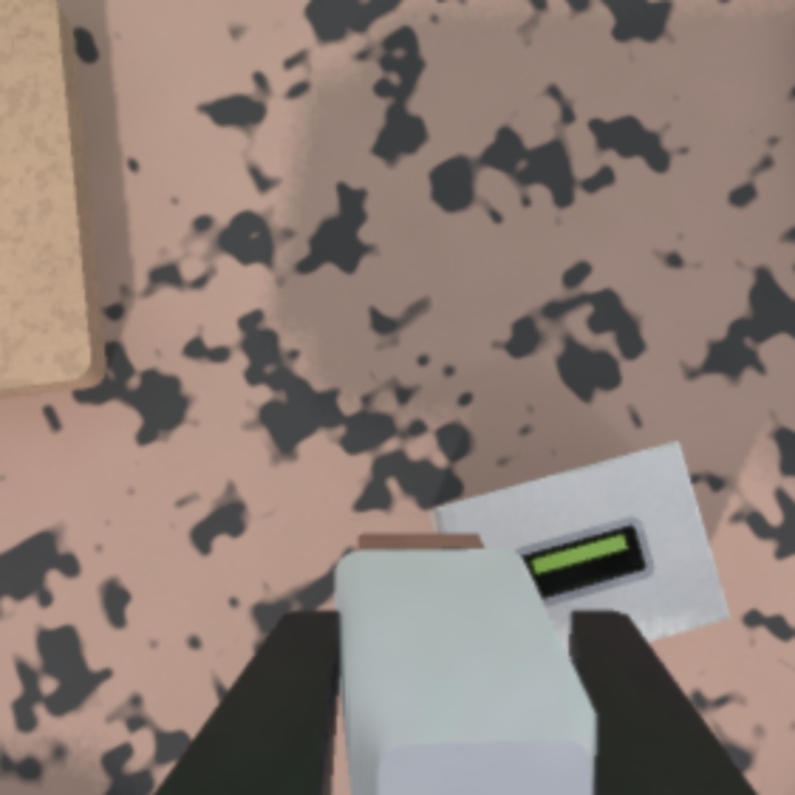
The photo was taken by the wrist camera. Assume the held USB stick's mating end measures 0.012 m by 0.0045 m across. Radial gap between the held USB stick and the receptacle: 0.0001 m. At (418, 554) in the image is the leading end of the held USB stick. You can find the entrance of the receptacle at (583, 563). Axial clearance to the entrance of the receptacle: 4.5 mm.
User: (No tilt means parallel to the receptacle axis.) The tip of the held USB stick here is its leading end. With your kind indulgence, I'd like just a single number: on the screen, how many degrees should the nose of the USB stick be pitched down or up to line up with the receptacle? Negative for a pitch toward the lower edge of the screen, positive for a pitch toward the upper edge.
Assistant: -18°
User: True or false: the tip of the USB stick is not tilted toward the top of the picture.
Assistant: False
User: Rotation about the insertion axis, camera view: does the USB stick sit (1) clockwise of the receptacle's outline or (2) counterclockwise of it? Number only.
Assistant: 1
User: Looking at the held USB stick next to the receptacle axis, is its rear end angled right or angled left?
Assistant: Right
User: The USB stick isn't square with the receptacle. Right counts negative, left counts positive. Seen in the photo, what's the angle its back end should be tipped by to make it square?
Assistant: 4°
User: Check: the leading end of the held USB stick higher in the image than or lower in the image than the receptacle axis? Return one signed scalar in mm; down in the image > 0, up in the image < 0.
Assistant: -0.9
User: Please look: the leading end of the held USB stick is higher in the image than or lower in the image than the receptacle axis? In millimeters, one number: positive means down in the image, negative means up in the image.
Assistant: -0.9
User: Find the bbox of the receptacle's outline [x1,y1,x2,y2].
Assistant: [518, 523, 647, 602]
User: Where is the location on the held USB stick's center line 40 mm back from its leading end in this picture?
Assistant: (466, 729)
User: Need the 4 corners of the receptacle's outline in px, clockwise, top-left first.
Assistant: (518, 556), (634, 523), (647, 569), (531, 602)
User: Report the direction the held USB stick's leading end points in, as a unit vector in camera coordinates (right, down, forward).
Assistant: [-0.11, -0.13, 0.99]
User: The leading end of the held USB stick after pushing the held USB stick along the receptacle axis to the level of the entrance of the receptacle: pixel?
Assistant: (417, 554)
